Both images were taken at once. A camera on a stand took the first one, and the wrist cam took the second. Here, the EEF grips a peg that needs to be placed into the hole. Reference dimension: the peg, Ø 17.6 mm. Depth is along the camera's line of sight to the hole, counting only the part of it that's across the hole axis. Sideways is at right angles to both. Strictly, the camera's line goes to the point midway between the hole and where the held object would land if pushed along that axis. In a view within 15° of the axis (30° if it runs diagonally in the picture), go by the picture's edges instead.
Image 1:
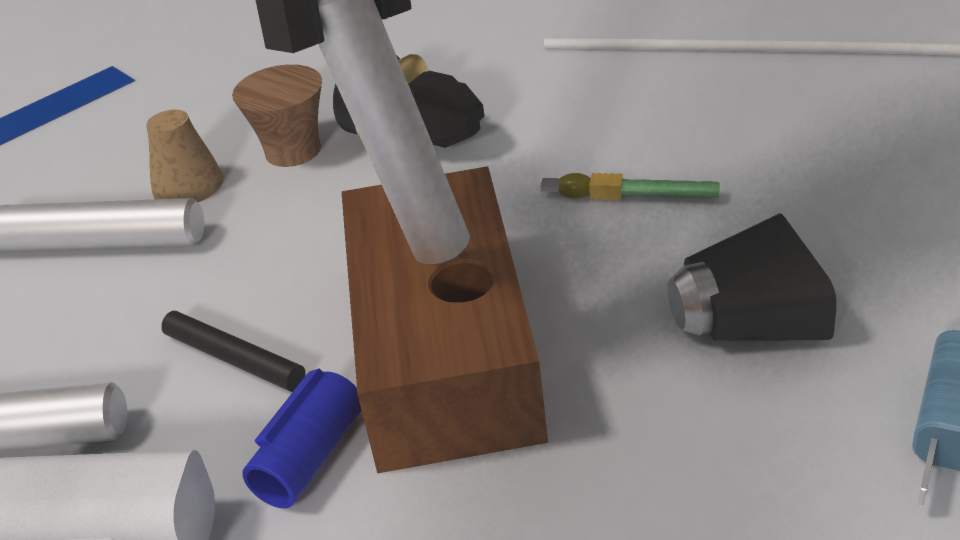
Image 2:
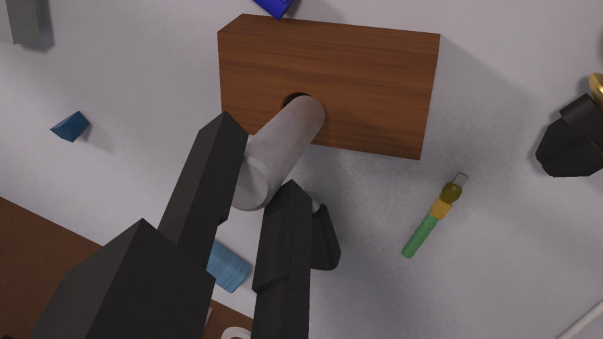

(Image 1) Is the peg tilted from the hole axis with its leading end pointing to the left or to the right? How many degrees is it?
11° right

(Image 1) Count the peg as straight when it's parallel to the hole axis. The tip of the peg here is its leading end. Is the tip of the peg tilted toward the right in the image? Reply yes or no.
yes

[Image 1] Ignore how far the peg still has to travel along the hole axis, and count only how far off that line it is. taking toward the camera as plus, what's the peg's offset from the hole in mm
-4.7 mm

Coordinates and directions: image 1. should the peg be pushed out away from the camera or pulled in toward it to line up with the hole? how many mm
pulled in toward the camera, 4.7 mm

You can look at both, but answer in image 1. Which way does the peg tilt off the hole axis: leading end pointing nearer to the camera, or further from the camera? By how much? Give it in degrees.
2° nearer

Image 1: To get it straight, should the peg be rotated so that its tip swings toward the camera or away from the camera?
Away from the camera

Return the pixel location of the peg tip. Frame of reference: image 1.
[443, 248]

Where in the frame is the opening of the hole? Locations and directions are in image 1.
[461, 280]

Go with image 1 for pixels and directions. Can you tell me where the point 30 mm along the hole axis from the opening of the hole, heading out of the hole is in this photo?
[448, 198]

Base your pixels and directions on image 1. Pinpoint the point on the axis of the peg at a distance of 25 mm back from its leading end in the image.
[414, 181]

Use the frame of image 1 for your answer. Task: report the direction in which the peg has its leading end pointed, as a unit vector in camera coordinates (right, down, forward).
[0.31, 0.74, 0.59]

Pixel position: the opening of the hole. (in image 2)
[301, 111]

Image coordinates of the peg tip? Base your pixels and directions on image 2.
[306, 114]

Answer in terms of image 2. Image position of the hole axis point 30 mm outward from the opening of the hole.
[282, 141]

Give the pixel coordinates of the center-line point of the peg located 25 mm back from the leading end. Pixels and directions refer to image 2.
[293, 128]

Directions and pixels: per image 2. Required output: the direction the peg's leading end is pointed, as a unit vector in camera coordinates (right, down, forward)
[0.21, -0.33, 0.92]

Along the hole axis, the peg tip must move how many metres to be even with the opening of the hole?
0.0094 m

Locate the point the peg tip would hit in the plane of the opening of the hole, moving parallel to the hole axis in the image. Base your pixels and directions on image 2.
[311, 105]

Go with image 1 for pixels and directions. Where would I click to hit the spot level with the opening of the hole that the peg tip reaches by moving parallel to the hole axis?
[447, 272]
